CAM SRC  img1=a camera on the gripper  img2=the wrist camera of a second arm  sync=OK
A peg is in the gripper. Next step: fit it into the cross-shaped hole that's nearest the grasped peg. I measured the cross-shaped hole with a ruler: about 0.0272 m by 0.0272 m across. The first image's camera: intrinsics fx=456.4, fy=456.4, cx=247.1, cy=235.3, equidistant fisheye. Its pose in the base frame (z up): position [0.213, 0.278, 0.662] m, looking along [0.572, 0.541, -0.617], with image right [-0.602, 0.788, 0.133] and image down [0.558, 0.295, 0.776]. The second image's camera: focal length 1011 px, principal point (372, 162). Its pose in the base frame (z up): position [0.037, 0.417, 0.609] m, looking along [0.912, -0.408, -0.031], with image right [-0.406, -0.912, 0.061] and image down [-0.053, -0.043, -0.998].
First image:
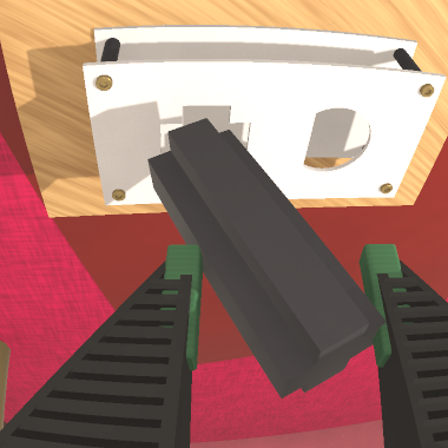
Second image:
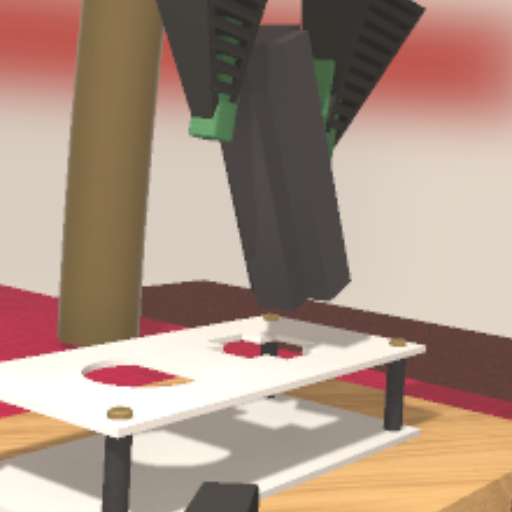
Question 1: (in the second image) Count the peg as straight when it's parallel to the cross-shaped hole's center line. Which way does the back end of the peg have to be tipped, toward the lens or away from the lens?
Away from the lens
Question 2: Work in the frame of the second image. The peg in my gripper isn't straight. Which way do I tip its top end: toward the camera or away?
Away from the camera.
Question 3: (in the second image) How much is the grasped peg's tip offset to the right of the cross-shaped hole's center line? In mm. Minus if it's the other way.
+9
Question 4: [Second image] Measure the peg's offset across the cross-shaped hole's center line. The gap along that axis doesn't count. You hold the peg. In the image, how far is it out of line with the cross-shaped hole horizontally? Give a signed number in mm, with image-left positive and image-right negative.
-9 mm
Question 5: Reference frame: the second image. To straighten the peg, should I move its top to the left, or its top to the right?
Top to the right
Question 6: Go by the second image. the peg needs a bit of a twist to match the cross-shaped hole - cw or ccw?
cw
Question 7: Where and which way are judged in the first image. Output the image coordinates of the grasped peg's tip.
(191, 158)
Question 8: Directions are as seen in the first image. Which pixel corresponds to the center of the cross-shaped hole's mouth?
(204, 141)
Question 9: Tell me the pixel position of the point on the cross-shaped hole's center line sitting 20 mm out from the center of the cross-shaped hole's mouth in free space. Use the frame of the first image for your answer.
(209, 187)
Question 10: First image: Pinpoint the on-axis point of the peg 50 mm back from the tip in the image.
(291, 301)
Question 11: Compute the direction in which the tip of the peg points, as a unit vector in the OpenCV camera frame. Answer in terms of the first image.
[-0.49, -0.70, 0.52]
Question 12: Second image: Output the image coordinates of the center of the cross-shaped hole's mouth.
(263, 345)
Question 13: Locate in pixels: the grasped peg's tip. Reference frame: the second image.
(301, 286)
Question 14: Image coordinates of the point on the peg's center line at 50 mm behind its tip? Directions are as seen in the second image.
(265, 102)
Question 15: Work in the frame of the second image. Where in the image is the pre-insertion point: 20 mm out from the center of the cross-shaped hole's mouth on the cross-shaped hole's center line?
(267, 268)
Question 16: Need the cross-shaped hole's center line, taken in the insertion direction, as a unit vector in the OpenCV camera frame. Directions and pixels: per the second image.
[-0.06, 1.00, 0.03]
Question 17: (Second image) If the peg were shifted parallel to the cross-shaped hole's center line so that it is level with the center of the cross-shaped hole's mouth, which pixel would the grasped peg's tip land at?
(297, 347)
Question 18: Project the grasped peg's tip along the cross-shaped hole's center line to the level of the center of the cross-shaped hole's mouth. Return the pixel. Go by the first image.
(188, 123)
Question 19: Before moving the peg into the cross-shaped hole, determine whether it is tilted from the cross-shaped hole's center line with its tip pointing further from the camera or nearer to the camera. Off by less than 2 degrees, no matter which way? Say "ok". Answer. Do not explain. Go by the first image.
ok
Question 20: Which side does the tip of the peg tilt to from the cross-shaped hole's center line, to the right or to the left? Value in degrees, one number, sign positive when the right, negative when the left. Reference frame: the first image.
-21.9
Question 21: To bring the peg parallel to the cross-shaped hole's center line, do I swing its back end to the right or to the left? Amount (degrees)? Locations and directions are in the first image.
Left, 21.9 degrees
